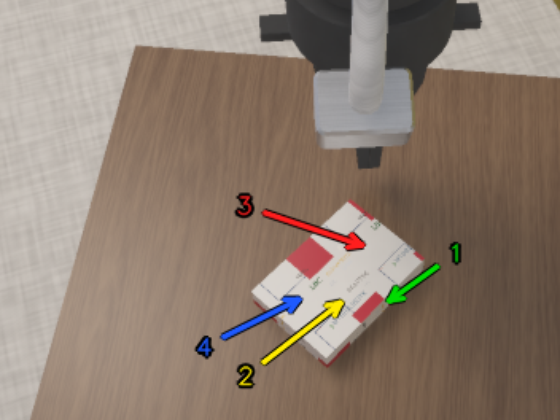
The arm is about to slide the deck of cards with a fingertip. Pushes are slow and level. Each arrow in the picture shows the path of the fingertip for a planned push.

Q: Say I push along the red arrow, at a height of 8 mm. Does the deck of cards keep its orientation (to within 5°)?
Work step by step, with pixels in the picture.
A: The push goes from [264, 212] to [361, 245].
In the picture, it goes mostly right.
The center of mass is at [339, 280].
The push's line passes above the center of mass.
Pushing right, above the center of mass, turns it clockwise.
Answer: No.
